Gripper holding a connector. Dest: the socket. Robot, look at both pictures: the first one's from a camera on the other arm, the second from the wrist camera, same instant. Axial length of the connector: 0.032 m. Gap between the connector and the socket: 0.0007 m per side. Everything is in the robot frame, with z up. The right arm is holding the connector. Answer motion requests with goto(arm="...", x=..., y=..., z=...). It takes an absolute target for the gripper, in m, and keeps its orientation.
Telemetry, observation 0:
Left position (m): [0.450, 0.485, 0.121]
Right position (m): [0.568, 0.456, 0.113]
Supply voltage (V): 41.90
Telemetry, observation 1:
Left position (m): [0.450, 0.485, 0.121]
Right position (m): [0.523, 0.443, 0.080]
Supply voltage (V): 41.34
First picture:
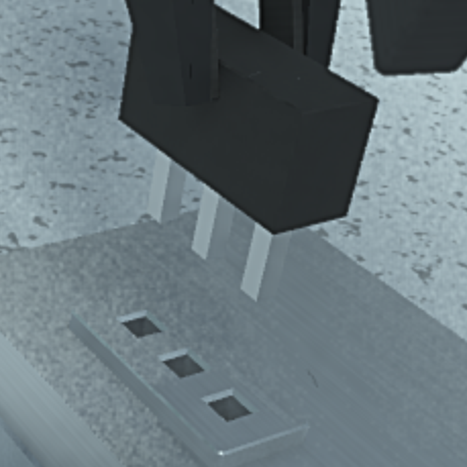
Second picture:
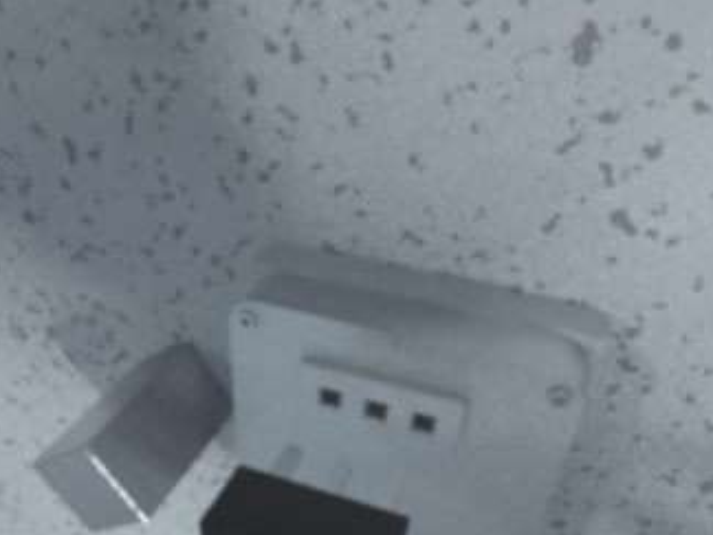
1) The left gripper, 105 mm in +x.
goto(arm="left", x=0.555, y=0.485, z=0.121)
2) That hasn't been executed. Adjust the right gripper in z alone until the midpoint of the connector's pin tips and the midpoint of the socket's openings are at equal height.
goto(arm="right", x=0.523, y=0.443, z=0.059)
